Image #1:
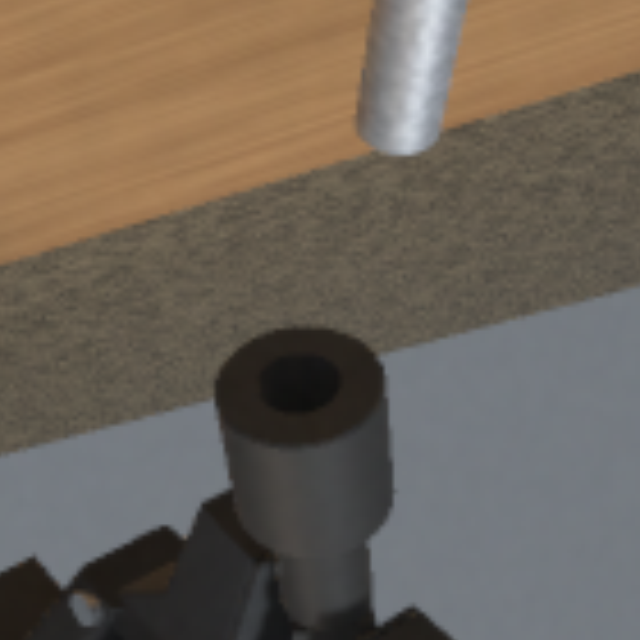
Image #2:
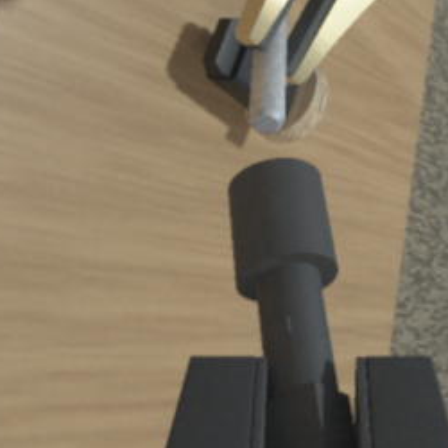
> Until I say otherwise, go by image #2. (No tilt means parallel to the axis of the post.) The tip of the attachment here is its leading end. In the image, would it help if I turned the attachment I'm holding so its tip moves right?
Yes
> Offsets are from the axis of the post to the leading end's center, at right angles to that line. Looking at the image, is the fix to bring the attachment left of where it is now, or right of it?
The fix is to bring it left.
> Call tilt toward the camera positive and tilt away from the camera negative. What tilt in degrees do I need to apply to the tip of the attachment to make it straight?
-6°
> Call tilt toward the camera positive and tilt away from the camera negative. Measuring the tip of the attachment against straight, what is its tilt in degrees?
+6°
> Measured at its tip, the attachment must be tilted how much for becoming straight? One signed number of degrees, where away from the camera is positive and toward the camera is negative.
+6°
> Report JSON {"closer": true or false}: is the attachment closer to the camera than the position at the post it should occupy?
{"closer": true}
